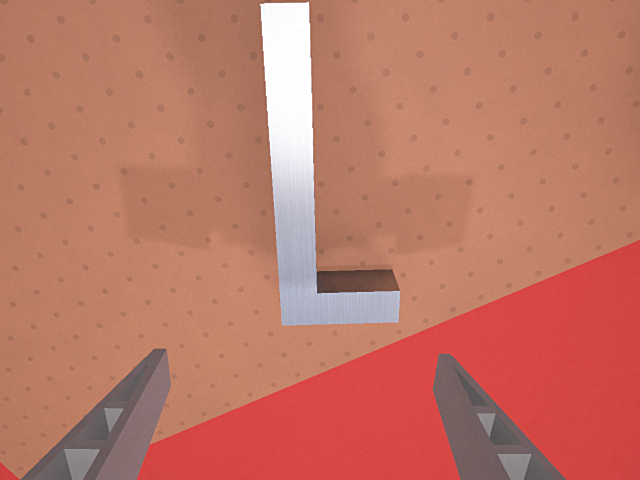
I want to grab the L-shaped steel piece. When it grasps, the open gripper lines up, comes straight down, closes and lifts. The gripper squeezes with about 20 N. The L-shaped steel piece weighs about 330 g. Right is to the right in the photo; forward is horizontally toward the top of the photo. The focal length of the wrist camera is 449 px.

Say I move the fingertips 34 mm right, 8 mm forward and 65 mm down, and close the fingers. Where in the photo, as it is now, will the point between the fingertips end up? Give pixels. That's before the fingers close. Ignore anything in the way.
(389, 247)

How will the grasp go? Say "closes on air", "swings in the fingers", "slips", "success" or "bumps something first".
bumps something first
